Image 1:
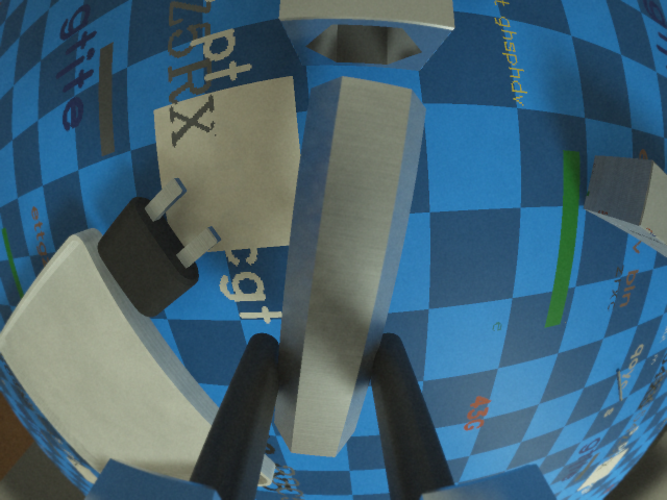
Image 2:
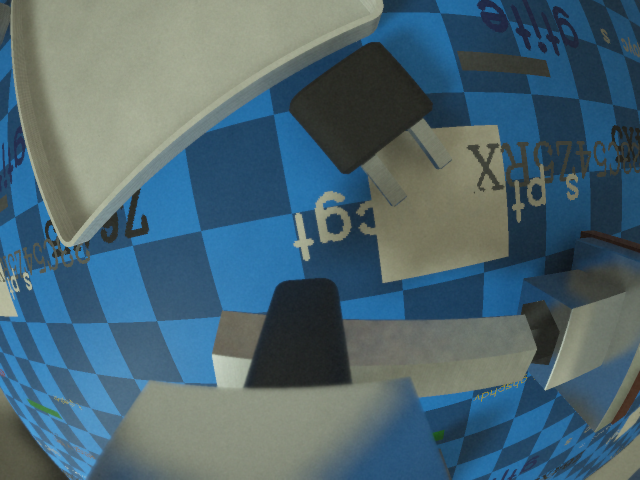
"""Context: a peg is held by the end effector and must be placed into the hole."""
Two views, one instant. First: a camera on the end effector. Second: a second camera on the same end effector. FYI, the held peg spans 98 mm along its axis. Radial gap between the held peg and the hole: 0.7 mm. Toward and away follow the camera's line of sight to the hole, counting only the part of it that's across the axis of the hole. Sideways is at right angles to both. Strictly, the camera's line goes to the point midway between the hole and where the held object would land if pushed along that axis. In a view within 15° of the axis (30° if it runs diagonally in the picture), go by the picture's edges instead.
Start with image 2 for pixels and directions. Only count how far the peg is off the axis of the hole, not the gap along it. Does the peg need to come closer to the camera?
No.
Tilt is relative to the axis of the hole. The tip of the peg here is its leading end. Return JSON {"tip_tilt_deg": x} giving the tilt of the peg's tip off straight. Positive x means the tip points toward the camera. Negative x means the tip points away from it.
{"tip_tilt_deg": -6}
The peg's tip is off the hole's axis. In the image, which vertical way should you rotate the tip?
Up
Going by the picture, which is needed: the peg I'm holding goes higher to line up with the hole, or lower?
higher
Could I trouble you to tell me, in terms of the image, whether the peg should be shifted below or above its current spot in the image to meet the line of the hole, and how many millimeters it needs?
Above, 3 mm
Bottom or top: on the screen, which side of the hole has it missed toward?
bottom
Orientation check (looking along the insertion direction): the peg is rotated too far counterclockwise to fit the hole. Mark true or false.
False
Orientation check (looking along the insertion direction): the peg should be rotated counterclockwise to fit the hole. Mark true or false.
True
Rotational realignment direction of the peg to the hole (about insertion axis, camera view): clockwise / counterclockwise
counterclockwise
